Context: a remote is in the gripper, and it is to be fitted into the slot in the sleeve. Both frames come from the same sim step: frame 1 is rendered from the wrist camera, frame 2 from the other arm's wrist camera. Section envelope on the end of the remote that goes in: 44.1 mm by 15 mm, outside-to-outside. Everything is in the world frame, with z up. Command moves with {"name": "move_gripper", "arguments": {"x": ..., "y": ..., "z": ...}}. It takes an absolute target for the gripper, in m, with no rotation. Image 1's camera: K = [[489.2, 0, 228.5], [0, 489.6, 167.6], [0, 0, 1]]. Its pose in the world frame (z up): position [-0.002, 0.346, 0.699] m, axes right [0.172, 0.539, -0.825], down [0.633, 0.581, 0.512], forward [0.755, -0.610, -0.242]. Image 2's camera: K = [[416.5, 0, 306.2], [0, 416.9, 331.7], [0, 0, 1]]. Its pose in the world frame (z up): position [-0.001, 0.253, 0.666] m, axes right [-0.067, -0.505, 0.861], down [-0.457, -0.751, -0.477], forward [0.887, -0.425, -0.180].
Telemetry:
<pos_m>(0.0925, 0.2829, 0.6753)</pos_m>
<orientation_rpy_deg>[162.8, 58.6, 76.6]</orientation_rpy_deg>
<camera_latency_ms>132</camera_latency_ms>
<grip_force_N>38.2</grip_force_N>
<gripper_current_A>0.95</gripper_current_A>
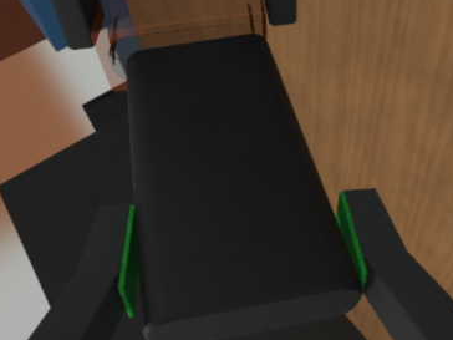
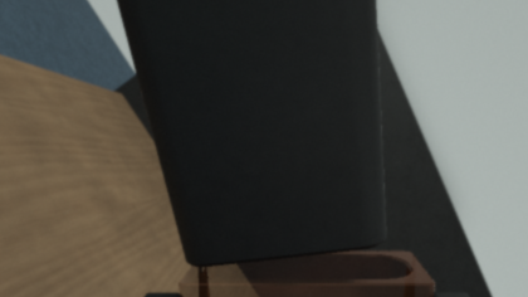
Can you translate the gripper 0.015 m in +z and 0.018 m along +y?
{"name": "move_gripper", "arguments": {"x": 0.0925, "y": 0.3009, "z": 0.6903}}

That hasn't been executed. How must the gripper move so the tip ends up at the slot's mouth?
{"name": "move_gripper", "arguments": {"x": 0.0922, "y": 0.2774, "z": 0.6775}}
